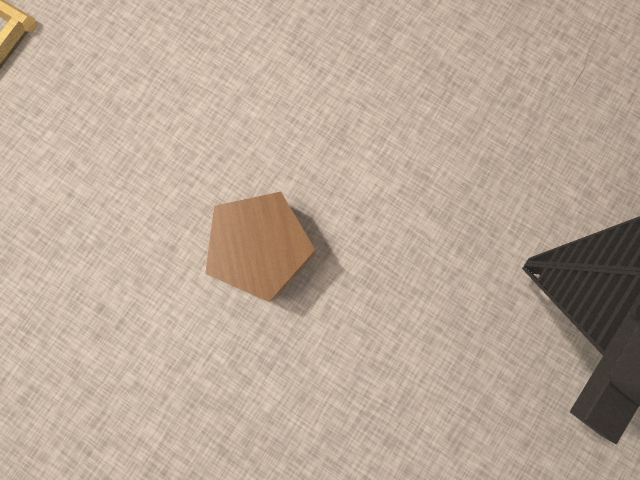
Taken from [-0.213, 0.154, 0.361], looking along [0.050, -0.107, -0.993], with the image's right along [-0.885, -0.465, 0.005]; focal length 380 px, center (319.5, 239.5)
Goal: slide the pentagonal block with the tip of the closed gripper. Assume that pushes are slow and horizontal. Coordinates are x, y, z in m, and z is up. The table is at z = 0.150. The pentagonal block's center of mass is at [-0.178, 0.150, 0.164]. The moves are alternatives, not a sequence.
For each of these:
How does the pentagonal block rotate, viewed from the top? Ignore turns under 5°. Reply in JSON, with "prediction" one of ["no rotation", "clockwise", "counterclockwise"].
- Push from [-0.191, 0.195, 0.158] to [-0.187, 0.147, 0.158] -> {"prediction": "counterclockwise"}
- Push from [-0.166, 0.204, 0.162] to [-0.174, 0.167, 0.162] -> {"prediction": "no rotation"}
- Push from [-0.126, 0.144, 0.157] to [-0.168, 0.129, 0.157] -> {"prediction": "clockwise"}
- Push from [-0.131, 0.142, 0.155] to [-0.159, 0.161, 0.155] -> {"prediction": "counterclockwise"}
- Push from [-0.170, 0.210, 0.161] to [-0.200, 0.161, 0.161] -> {"prediction": "counterclockwise"}
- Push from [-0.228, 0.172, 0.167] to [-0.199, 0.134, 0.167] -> {"prediction": "counterclockwise"}
